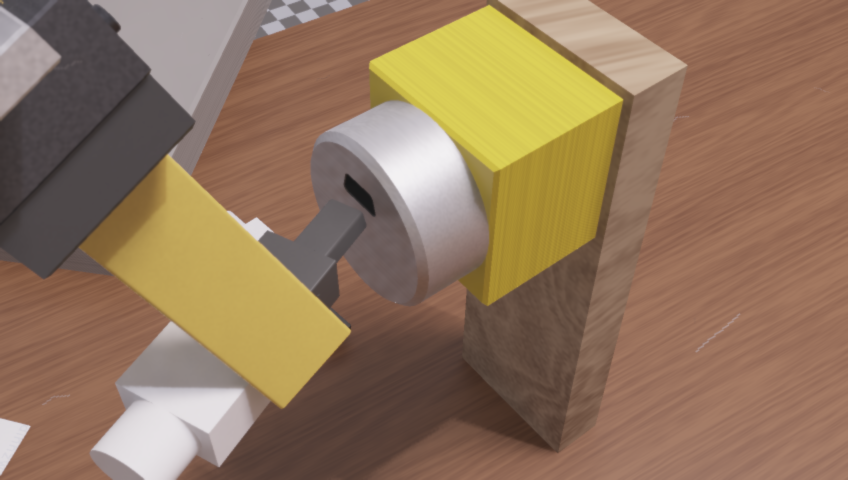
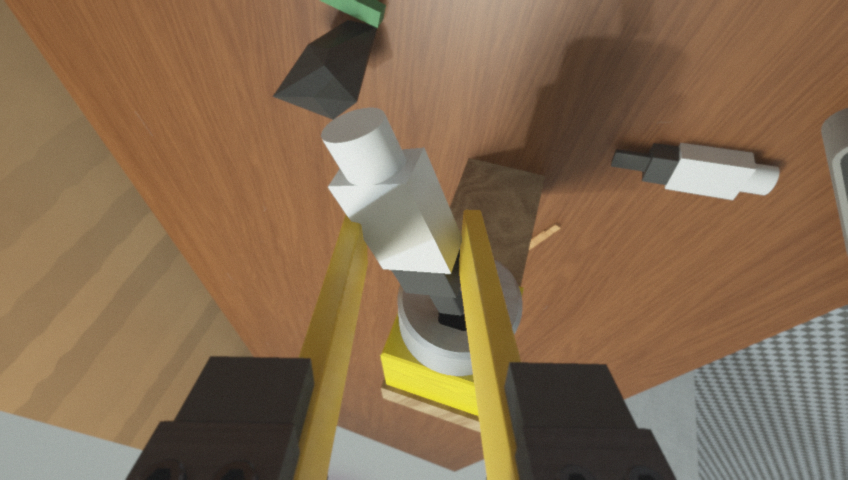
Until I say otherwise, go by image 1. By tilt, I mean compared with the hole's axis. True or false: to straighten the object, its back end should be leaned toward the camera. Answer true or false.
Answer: false
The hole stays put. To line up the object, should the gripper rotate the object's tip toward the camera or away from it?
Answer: Rotate the tip 13° toward the camera.
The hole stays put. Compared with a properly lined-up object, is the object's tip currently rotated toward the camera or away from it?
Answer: The tip is rotated 13° away from the camera.
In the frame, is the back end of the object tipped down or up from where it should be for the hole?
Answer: down
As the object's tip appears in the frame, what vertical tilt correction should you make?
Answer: Tip tilted down
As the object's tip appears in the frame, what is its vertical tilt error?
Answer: Tip tilted up
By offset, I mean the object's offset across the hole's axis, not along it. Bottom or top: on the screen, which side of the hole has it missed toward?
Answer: bottom
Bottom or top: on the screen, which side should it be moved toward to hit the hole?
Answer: top
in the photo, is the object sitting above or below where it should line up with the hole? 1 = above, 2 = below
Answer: 2
